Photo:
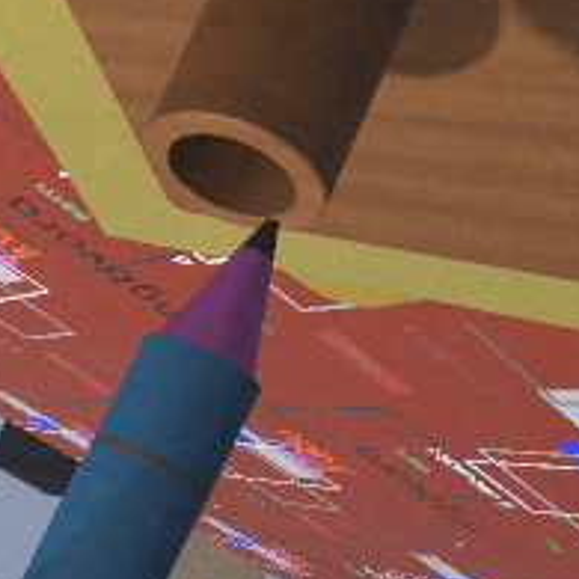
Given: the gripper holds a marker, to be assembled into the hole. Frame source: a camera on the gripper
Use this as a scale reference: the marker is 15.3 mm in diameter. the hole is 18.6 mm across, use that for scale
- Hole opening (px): (230, 177)
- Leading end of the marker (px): (273, 220)
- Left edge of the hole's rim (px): (167, 151)
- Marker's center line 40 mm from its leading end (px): (124, 517)
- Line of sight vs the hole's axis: 61.9°
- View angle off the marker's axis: 67.8°
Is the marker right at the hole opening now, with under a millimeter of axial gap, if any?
No
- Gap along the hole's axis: 10.3 mm
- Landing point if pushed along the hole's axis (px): (305, 148)
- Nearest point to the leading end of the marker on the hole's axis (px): (201, 242)
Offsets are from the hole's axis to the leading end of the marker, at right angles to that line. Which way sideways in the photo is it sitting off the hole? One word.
right
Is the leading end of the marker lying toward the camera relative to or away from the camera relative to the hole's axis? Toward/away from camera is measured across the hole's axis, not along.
Toward
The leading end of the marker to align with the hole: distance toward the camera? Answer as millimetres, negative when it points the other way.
-13.4
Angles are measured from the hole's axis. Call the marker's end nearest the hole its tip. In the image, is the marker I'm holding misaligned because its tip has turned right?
Yes
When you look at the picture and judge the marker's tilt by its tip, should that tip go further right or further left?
The tip should go further left.
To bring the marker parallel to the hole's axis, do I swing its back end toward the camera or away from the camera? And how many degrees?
Toward, 4.7°
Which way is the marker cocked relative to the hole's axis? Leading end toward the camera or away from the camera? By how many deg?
Toward, 4.7°
